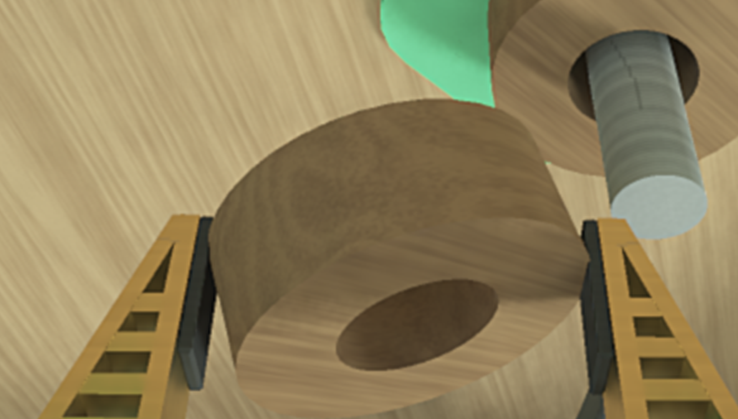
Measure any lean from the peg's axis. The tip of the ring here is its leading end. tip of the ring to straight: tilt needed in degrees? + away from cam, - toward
+11°
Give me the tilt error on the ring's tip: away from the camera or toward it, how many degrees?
Toward the camera, 11°
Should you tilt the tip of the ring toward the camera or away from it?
away
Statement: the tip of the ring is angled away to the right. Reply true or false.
false
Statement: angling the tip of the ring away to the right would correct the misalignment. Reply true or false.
true
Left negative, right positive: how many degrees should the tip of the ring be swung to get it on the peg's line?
17°
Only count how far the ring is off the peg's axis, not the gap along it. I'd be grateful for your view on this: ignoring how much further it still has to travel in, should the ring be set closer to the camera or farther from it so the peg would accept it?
farther
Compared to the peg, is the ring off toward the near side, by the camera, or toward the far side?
Toward the near side, 10.9 mm.
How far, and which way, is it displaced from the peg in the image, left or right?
32.8 mm left
